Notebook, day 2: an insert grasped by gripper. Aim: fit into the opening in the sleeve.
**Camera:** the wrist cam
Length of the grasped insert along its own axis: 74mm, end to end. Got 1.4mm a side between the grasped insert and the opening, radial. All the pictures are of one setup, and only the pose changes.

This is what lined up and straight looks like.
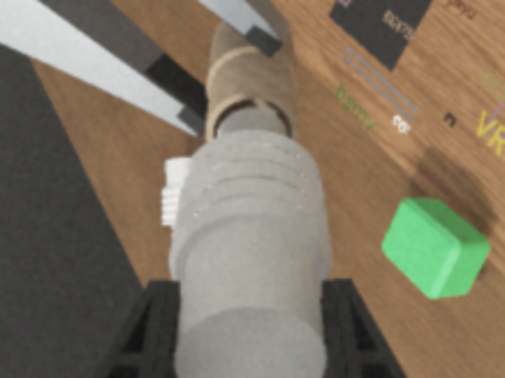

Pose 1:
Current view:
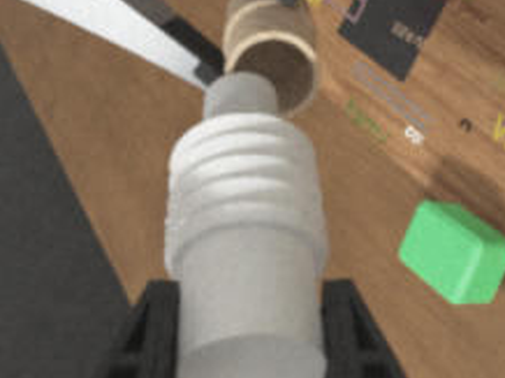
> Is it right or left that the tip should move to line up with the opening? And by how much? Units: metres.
0.009 m right
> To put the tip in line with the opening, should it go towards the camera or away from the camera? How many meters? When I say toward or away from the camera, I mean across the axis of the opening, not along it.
0.005 m towards
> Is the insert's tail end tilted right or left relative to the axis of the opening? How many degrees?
2° right

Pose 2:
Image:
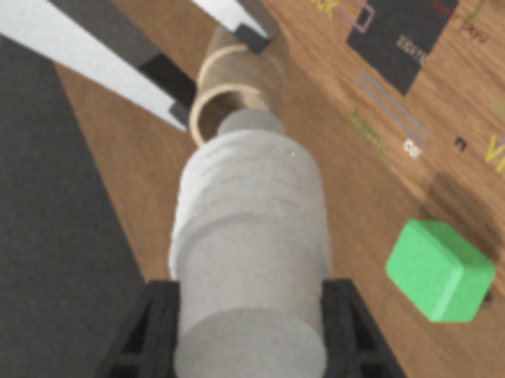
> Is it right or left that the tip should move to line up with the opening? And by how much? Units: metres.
0.005 m left
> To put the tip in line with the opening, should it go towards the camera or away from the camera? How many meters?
0.001 m away
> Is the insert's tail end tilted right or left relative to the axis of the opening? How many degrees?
4° right

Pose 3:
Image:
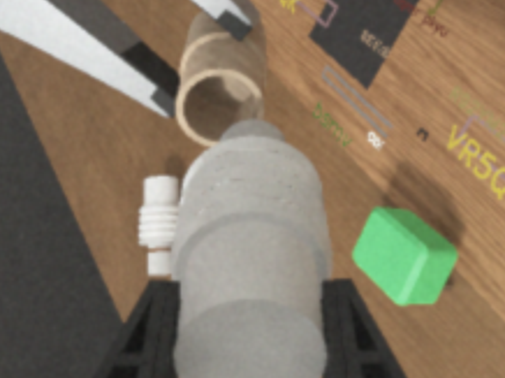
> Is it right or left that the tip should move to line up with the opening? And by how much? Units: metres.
0.010 m left
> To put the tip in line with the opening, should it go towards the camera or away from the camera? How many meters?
0.005 m towards
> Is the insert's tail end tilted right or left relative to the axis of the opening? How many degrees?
0°

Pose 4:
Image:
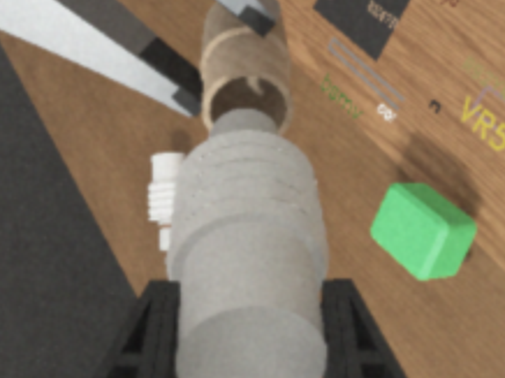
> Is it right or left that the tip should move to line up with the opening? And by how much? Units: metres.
0.001 m right
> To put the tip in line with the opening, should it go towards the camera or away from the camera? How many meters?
0.004 m towards
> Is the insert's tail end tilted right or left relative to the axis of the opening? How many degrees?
0°

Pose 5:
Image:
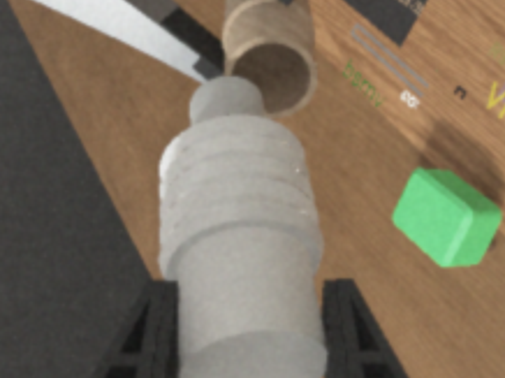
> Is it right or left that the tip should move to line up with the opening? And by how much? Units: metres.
0.012 m right
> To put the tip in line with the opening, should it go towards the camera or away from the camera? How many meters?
0.003 m towards
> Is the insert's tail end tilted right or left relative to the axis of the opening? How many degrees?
6° right

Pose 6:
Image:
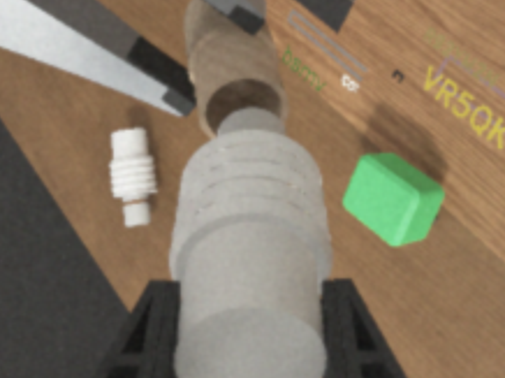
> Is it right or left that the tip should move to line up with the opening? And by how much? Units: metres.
0.001 m left
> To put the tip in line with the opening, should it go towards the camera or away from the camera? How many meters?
0.003 m towards
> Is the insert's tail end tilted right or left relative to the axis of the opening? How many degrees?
7° left

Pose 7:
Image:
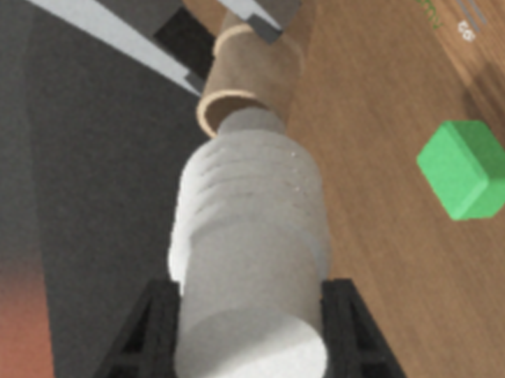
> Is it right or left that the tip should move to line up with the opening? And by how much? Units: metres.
0.004 m left
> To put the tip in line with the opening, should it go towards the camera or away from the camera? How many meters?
0.002 m away
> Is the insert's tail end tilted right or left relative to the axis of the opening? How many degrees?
8° right
